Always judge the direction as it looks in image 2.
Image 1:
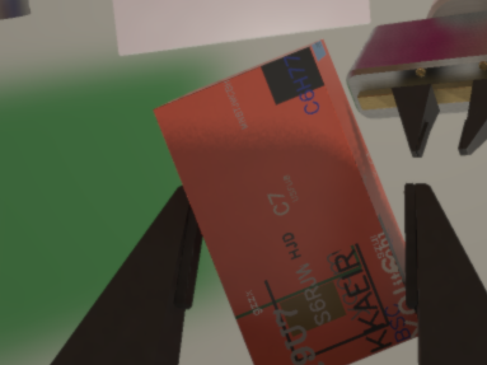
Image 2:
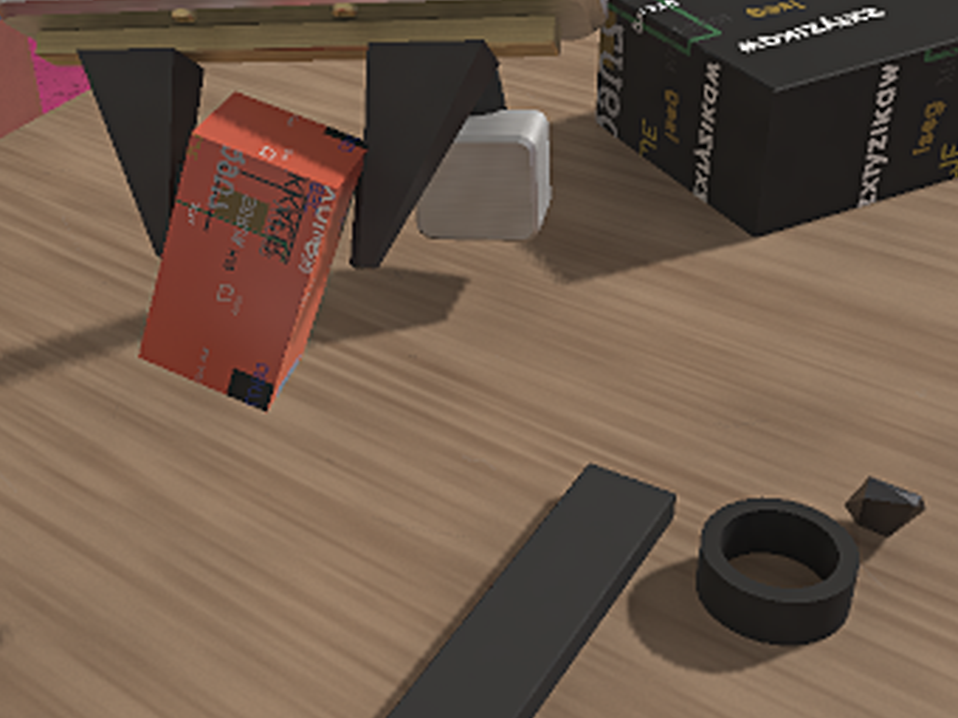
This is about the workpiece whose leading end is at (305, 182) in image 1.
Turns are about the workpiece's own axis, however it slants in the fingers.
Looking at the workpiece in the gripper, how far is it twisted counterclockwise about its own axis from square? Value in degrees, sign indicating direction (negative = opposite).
-22
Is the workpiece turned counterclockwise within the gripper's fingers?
No
